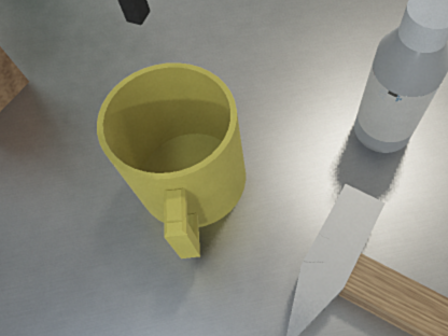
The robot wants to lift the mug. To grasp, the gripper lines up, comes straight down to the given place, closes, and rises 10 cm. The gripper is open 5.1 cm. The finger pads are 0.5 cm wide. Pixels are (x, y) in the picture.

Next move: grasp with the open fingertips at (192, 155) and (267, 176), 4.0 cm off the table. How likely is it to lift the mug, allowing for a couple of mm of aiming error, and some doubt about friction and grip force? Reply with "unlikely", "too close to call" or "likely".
likely
